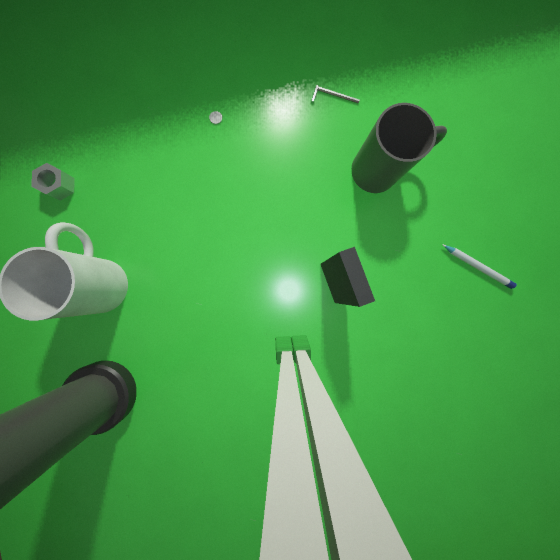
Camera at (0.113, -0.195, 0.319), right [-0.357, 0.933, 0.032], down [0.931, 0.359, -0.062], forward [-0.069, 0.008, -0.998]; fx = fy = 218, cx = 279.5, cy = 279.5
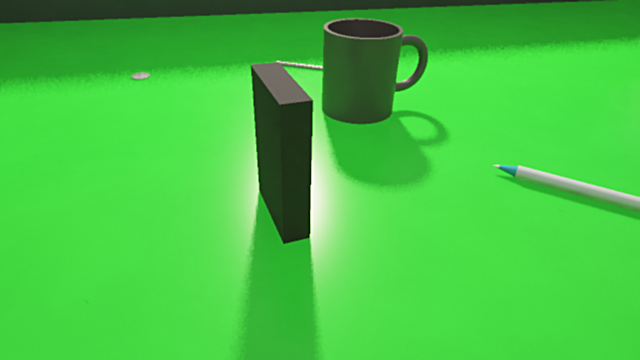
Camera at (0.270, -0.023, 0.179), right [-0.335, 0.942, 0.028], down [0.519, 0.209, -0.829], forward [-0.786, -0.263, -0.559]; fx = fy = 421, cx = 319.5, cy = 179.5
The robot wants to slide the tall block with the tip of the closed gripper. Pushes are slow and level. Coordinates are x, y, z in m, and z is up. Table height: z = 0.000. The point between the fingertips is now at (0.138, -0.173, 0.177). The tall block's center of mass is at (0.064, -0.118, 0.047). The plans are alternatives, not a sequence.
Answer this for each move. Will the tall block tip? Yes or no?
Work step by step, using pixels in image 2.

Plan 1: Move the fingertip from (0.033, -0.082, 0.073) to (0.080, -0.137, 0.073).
Center of mass: (281, 152)
Path: (355, 103) to (239, 119)
The push is 0.073 m up, and the edge of the base is 0.009 m past the center of mass.
Tipping takes table friction over about 0.1, and most tables have more.
Answer: Yes

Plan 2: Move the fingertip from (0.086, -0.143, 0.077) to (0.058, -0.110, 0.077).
Center of mass: (281, 152)
Path: (223, 114) to (297, 105)
The push is 0.077 m up, and the edge of the base is 0.009 m past the center of mass.
Tipping takes table friction over about 0.1, and most tables have more.
Answer: Yes

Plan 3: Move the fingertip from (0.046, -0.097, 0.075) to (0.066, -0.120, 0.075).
Center of mass: (281, 152)
Path: (324, 104) to (275, 110)
The push is 0.075 m up, and the edge of the base is 0.009 m past the center of mass.
Tipping takes table friction over about 0.1, and most tables have more.
Answer: Yes
